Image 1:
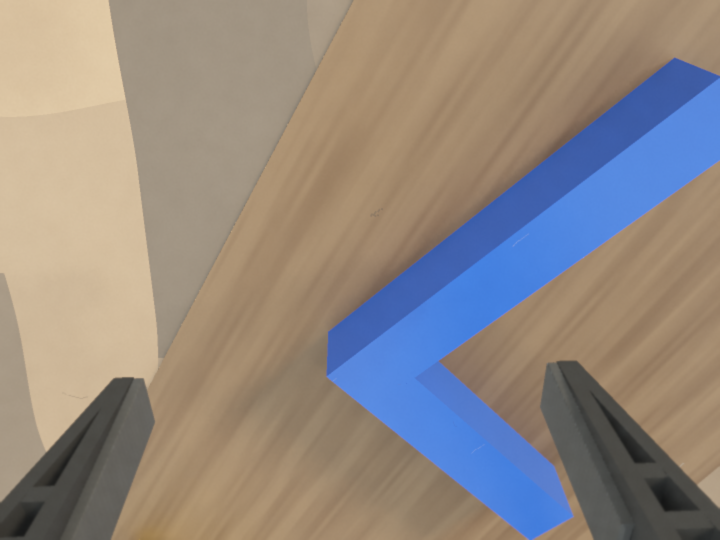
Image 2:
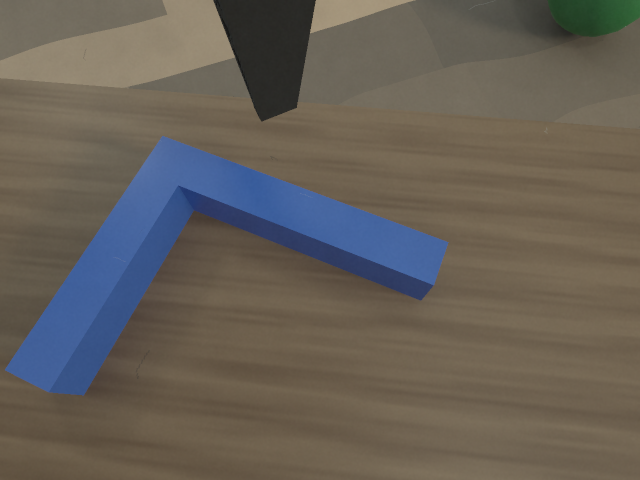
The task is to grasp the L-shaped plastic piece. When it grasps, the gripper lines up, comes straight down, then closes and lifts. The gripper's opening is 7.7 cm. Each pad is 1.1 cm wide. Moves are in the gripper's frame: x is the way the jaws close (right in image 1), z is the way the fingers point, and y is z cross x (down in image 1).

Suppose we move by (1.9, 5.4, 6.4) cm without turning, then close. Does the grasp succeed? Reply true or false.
true

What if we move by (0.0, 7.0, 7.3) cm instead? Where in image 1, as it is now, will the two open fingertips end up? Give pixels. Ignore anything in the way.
(245, 409) and (461, 401)

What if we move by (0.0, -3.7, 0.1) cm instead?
(108, 224) and (566, 207)
